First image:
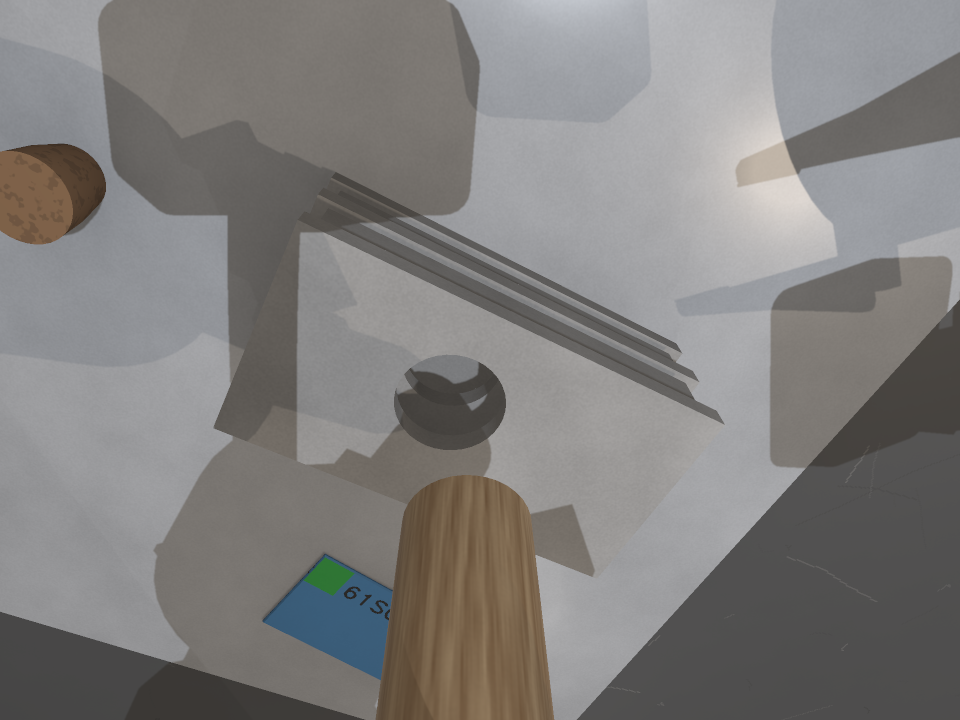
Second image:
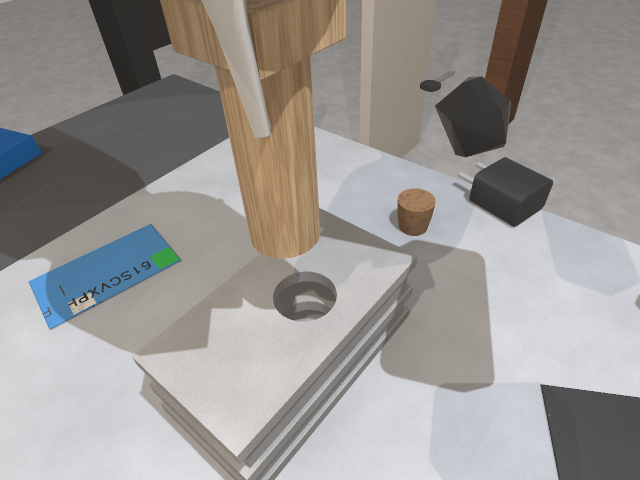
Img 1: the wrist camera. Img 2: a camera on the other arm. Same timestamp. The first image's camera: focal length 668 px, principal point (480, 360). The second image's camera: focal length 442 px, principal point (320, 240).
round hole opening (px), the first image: (450, 404)
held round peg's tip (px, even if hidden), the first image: (467, 519)
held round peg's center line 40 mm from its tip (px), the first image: (465, 703)
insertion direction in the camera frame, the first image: [-0.01, -0.47, 0.88]
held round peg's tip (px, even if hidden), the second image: (285, 237)
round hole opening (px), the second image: (304, 295)
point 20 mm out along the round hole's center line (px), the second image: (301, 263)
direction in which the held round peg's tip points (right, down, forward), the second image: [0.04, 0.73, 0.69]
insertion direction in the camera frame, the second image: [0.04, 0.73, 0.69]
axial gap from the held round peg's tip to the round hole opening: 38 mm
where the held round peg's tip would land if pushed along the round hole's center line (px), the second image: (294, 302)
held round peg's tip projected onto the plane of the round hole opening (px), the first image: (468, 416)
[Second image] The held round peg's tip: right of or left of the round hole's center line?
left
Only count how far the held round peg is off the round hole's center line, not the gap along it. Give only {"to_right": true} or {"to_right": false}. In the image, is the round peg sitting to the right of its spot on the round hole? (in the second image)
{"to_right": false}
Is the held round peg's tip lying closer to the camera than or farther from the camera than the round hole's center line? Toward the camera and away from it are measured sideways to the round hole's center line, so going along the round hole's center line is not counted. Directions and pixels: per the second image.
closer
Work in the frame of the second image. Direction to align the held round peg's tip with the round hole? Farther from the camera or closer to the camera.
farther
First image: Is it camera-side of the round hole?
No.
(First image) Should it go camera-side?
Yes.
